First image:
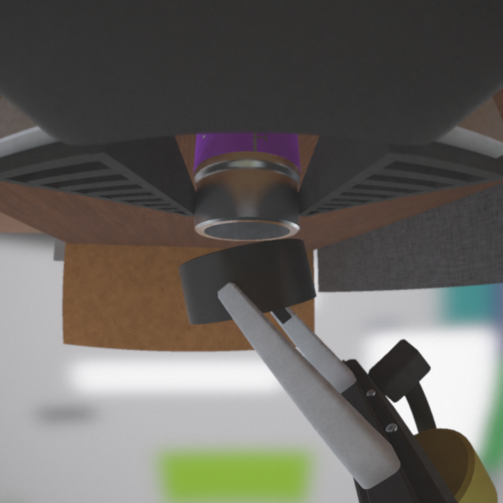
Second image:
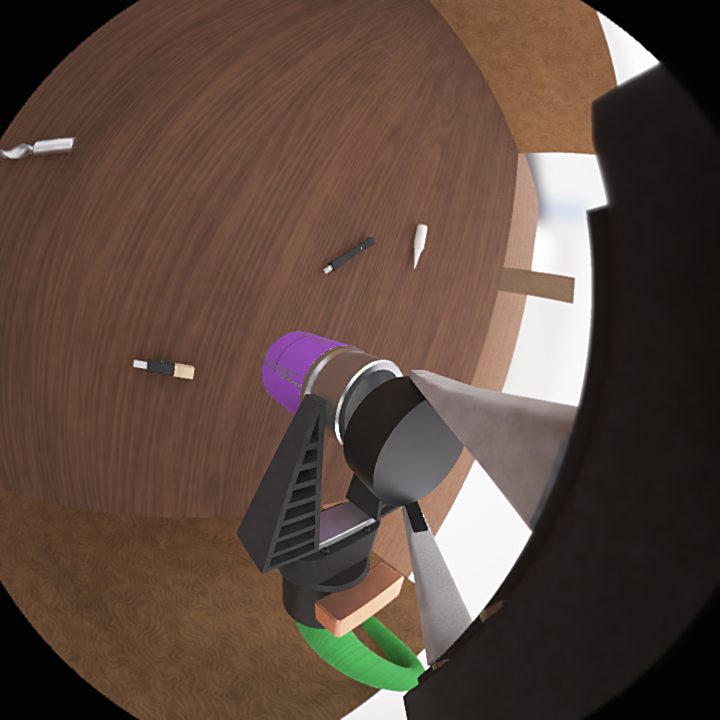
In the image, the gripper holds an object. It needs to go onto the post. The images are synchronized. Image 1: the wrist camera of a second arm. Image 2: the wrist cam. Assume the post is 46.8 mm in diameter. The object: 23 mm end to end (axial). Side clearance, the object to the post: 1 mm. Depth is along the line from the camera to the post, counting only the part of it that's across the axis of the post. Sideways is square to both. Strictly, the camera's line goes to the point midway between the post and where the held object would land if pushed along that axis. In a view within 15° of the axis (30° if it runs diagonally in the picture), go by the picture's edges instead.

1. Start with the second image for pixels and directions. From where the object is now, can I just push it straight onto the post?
No. Tilt the object's back end 6° up in the image and 11° away from the camera, pivoting on its leading end. Move the object 5 mm up in the image and 5 mm toward the camera. Then slide it straight on.
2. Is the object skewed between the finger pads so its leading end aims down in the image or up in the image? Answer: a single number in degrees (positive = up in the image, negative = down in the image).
4
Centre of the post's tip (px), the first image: (247, 232)
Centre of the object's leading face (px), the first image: (241, 256)
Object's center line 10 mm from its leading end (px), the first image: (246, 280)
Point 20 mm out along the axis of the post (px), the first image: (247, 277)
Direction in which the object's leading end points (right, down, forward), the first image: [-0.21, -0.97, 0.15]
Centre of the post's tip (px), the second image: (375, 408)
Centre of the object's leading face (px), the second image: (393, 430)
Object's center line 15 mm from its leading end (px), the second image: (415, 446)
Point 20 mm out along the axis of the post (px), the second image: (409, 424)
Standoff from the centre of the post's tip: 12 mm
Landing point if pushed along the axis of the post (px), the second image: (375, 421)
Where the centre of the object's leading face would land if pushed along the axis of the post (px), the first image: (241, 229)
